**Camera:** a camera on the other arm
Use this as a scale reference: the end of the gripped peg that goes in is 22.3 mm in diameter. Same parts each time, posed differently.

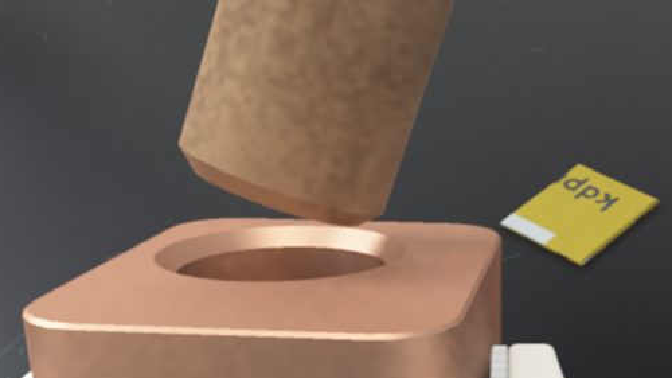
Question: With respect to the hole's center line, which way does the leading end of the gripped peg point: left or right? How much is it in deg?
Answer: left, 20°
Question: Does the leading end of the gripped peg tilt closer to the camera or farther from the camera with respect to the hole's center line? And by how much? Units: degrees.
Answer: closer, 1°
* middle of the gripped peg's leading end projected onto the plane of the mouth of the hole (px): [282, 251]

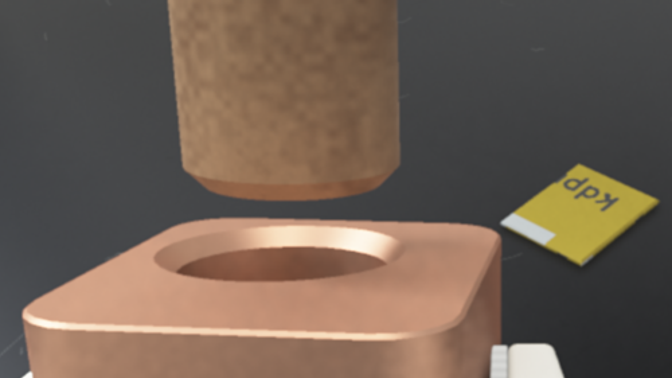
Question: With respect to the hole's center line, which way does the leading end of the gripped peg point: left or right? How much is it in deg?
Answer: 0°
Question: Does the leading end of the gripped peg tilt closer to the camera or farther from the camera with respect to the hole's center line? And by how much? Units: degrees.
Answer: farther, 2°
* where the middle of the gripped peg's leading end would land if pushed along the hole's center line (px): [298, 253]

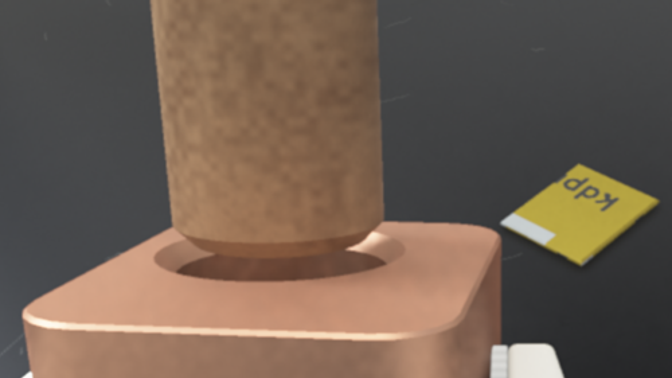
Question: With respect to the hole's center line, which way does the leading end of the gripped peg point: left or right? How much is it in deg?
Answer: 0°
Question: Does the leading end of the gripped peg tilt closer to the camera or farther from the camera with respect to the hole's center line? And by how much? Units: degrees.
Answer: 0°
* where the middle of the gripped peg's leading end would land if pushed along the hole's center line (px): [282, 251]

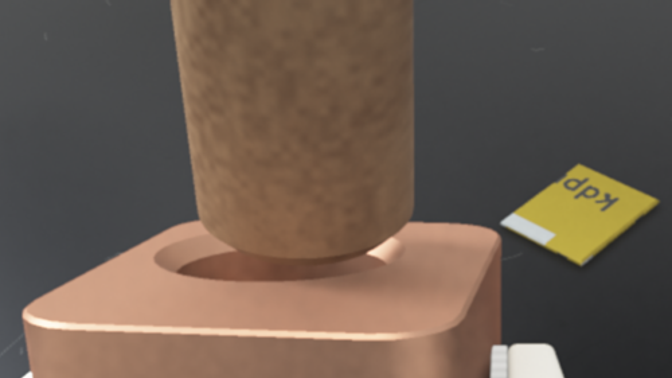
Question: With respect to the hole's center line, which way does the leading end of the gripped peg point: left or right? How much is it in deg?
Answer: right, 1°
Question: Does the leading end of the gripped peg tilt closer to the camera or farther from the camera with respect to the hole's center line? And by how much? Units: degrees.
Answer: farther, 17°
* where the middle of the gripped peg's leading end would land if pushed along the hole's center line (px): [310, 255]

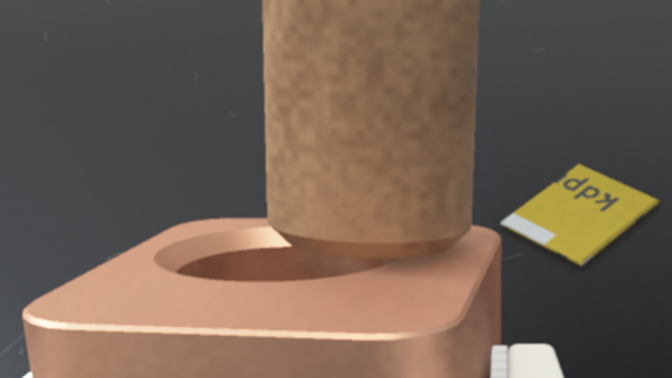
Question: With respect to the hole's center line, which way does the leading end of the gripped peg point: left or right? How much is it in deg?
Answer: left, 3°
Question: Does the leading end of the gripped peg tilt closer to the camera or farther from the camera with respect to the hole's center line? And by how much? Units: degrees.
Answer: closer, 1°
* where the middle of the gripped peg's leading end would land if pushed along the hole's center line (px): [370, 246]

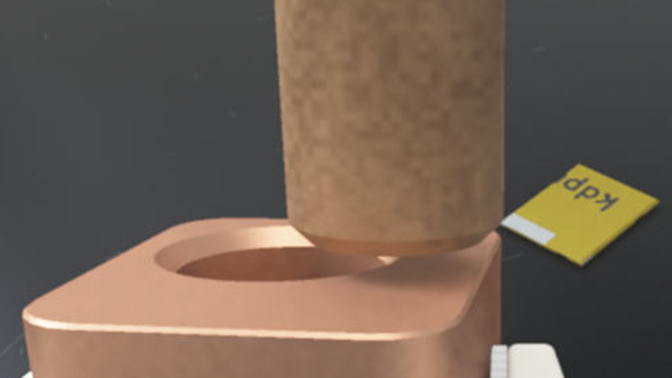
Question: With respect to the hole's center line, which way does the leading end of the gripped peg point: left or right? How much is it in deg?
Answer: 0°
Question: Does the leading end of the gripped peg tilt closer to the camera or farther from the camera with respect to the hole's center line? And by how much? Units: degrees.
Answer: 0°
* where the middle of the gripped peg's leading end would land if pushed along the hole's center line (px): [398, 260]

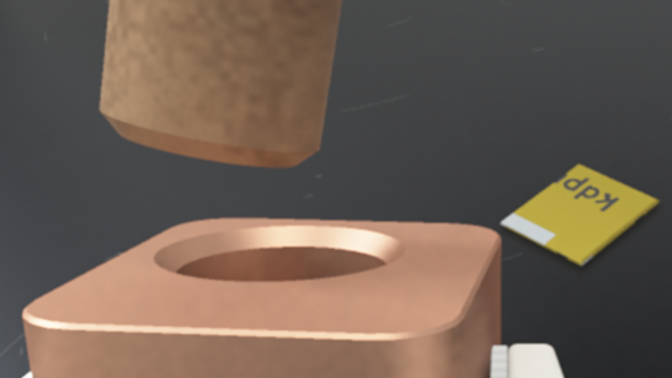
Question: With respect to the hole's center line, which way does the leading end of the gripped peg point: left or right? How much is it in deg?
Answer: left, 12°
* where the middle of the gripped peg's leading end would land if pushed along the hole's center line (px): [219, 252]

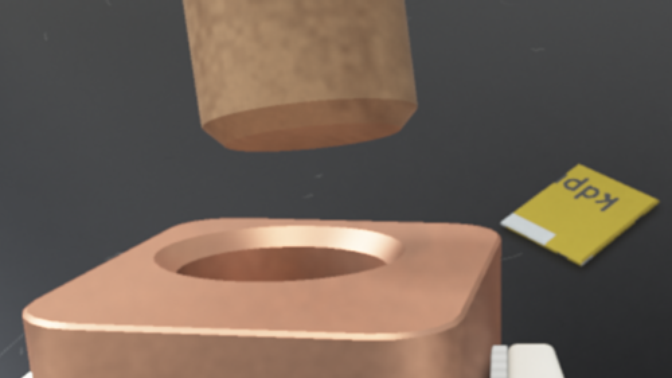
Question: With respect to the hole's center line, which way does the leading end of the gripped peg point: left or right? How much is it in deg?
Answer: right, 4°
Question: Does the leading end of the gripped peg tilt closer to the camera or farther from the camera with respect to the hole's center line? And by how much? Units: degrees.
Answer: closer, 14°
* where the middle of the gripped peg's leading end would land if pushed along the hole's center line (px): [320, 252]
